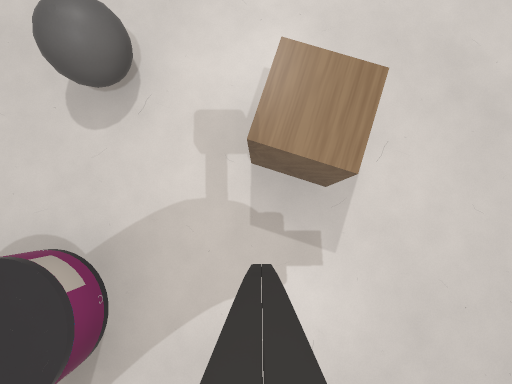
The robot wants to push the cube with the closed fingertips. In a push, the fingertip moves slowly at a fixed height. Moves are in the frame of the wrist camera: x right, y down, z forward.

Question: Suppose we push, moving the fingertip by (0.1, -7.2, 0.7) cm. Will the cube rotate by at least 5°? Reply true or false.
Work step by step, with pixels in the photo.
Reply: The push goes from (261, 267) to (263, 147).
In the photo, it goes mostly up.
The center of mass is at (307, 124).
The push's line passes left of the center of mass.
Pushing up, left of the center of mass, turns it clockwise.
Answer: true
